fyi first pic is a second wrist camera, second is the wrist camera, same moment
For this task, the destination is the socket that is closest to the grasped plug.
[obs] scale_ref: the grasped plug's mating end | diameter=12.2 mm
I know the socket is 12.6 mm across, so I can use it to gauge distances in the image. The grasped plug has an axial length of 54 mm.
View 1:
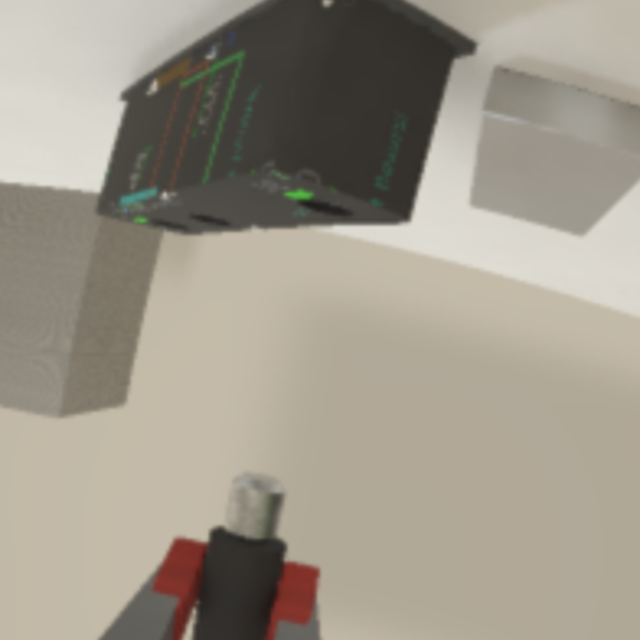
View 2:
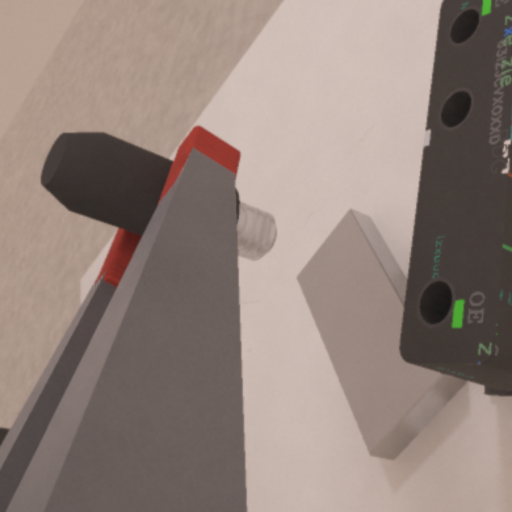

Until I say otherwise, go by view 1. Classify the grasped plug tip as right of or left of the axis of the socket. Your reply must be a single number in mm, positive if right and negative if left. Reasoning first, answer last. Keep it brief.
Tip at x=261, y=477, socket at x=325, y=207
Gap along the axis ≈ 60.3 mm
Pushed straight in, it lands at x=325, y=207
Its miss has a component of 0.0 px right
Scale that way ≈ 4.68 px/mm
Offset = 0.0 / 4.68 = 0.0 mm
So: 0.0
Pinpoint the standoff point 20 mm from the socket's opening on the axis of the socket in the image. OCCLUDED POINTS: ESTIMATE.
x=302, y=296
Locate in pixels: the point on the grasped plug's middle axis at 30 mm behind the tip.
x=235, y=604
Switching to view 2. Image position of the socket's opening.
x=435, y=302
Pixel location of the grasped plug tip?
x=266, y=238
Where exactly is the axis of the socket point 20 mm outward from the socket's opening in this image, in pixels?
x=385, y=283
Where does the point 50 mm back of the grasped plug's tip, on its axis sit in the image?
x=70, y=165
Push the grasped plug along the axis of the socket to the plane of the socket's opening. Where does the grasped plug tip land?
x=435, y=302
